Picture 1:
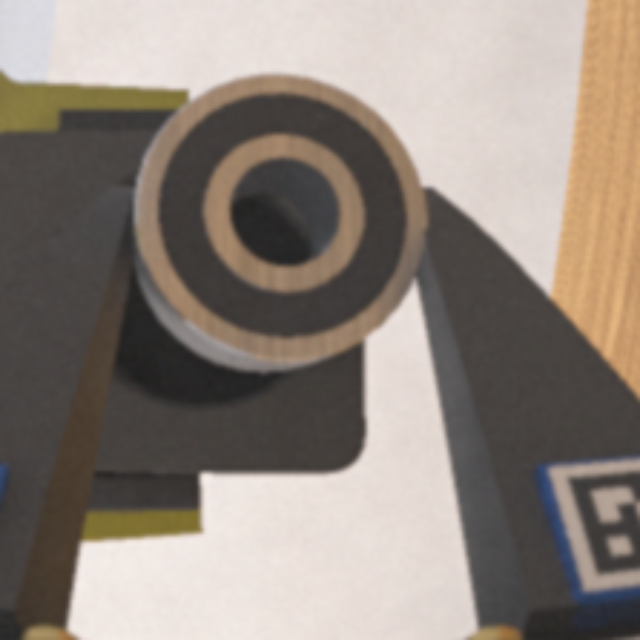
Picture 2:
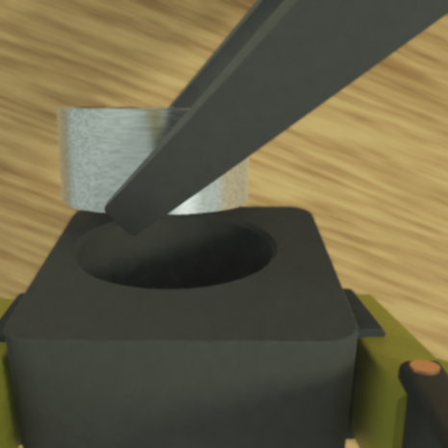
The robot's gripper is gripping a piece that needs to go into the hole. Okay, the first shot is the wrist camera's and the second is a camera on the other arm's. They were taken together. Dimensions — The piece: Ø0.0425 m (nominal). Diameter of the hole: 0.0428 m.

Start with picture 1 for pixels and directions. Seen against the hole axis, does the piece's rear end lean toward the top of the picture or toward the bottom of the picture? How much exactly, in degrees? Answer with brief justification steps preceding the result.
Leading end at (263, 241)
20 mm back along its center line: (285, 211)
If it were straight, that would be at (262, 209)
The difference has a component of 1.6 px toward the bottom of the picture
At about 6.82 px/mm, that's 1.6 / 6.82 = 0.2 mm
Its rear end leans asin(0.2 / 20) = 1° that way, so its leading end points toward the top of the picture
=> Down, 1°
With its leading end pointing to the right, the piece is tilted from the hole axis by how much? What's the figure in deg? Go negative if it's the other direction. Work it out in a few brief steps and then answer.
Leading end at (263, 241)
20 mm back along its center line: (285, 211)
If it were straight, that would be at (262, 209)
The difference has a component of 22.9 px to the right
At about 7.06 px/mm, that's 22.9 / 7.06 = 3.2 mm
Its rear end leans asin(3.2 / 20) = 9° that way, so its leading end points to the left
=> -9
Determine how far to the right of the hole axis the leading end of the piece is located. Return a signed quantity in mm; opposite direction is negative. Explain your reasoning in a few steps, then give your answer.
Leading end at (263, 241), hole at (200, 278)
Gap along the axis ≈ 7.1 mm
Pushed straight in, it lands at (263, 250)
Its miss has a component of 63.4 px to the right
Scale that way ≈ 5.87 px/mm
Offset = 63.4 / 5.87 = 10.8 mm
=> 10.8
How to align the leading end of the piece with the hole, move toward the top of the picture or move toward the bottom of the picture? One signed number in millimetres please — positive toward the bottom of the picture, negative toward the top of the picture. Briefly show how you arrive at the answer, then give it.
Leading end at (263, 241), hole at (200, 278)
Gap along the axis ≈ 7.1 mm
Pushed straight in, it lands at (263, 250)
Its miss has a component of 28.3 px toward the top of the picture
Scale that way ≈ 5.75 px/mm
Offset = 28.3 / 5.75 = 4.9 mm
=> 4.9
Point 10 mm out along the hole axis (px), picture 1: (195, 266)
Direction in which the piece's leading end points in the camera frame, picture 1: [-0.16, 0.31, 0.94]
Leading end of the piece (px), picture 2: (155, 199)
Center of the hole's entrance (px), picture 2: (174, 245)
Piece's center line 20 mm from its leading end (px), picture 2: (154, 109)
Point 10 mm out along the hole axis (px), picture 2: (173, 201)
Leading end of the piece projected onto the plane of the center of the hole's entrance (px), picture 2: (156, 228)
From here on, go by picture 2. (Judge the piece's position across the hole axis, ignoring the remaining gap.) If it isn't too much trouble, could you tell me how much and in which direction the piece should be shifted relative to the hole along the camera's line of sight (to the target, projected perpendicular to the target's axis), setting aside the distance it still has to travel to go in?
11.2 mm toward the camera
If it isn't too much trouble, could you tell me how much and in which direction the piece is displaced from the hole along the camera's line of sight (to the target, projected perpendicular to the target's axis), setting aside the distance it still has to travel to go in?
11.2 mm away from the camera
